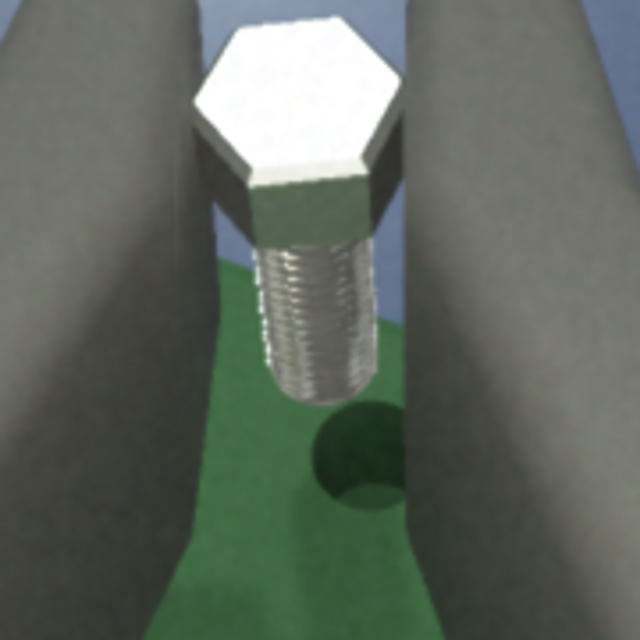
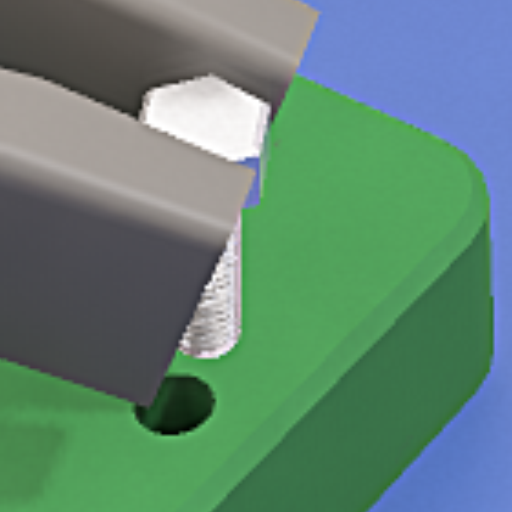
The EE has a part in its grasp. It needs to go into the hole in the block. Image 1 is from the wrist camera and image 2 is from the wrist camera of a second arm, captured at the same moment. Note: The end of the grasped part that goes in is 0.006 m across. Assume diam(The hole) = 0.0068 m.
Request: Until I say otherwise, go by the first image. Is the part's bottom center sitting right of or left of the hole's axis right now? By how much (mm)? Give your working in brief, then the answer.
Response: Bottom at (323, 363), hole at (370, 455)
Gap along the axis ≈ 6.5 mm
Pushed straight in, it lands at (328, 412)
Its miss has a component of 39.0 px left
Scale that way ≈ 17.5 px/mm
Offset = 39.0 / 17.5 = 2.2 mm
Answer: left, 2.2 mm
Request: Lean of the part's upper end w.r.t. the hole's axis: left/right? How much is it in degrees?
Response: 0°
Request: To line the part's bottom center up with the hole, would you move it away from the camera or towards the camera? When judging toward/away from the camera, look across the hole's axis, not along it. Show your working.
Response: The first image: bottom at (323, 363), hole at (370, 455)
The second image: bottom at (204, 333), hole at (174, 404)
Let g be the gap along the axis, d the offset away from the first image's camera, and s the offset to the right in the first image
s ≈ -2.2 mm
In the first image it looks 5.1 mm out along the axis: 0.39 g + 0.92 d + 0.02 s = 5.1
In the second image it looks 5.2 mm out along the axis: 0.68 g - 0.25 d - 0.69 s = 5.2
Solving: g = 6.5 mm, d = 2.9 mm
Answer: towards
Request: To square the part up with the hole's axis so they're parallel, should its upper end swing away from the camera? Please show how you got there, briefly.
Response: If it were straight, the part would be seen about 26° from end-on
It's seen about 32° from end-on
Its upper end leans 32 - 26 = 6° away from the camera, so its bottom points towards the camera
Answer: no
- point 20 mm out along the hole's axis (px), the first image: (361, 292)
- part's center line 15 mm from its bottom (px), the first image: (308, 201)
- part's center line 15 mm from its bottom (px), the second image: (203, 200)
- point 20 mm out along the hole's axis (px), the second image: (141, 230)
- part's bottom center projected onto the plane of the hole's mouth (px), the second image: (213, 387)
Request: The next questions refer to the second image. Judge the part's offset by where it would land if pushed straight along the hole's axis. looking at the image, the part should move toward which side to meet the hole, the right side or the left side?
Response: the left side
